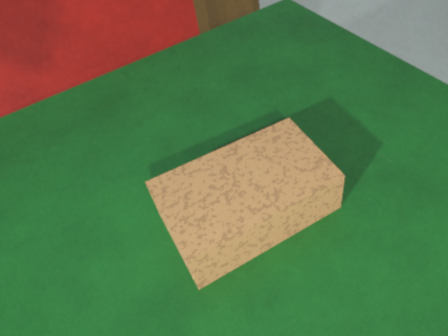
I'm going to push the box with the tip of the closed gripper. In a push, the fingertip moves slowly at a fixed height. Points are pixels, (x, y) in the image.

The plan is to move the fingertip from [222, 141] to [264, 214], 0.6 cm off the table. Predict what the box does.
It slides, and turns clockwise by about 15° (seen from above).
